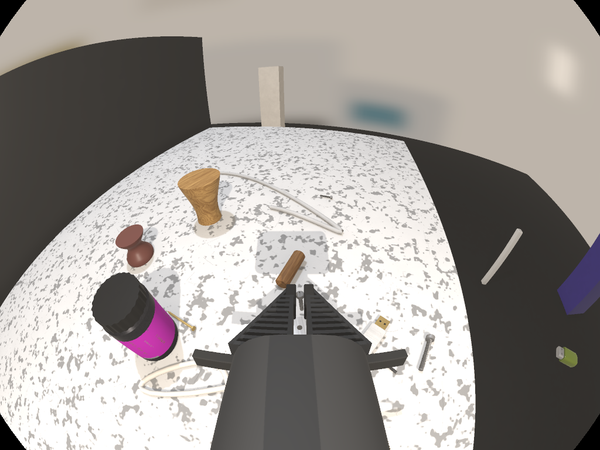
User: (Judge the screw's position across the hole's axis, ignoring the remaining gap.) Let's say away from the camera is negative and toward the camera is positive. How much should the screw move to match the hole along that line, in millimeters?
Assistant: +2 mm
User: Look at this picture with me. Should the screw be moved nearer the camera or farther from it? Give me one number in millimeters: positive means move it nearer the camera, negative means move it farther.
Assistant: +2 mm
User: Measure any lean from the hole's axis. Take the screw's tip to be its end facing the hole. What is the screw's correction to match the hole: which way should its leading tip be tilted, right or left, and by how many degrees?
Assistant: Left, 4 degrees
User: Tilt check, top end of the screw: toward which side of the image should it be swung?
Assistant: Right
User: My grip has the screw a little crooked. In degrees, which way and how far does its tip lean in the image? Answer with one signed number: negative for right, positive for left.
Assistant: -4°
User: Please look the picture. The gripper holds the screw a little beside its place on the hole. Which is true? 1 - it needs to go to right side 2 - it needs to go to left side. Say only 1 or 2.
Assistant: 2
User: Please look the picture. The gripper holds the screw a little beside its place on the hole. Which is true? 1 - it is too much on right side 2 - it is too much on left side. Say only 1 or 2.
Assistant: 1
